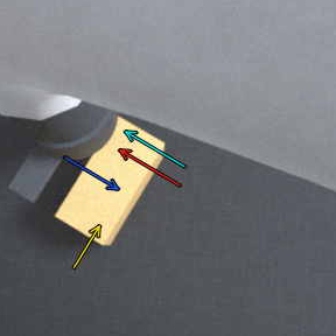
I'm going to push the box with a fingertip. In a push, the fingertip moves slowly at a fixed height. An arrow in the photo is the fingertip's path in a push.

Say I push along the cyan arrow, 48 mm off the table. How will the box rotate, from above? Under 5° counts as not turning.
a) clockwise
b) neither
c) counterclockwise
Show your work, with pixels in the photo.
The push goes from (184, 166) to (126, 131).
In the photo, it goes mostly left.
The center of mass is at (113, 184).
The push's line passes above the center of mass.
Pushing left, above the center of mass, turns it counterclockwise.
Answer: c
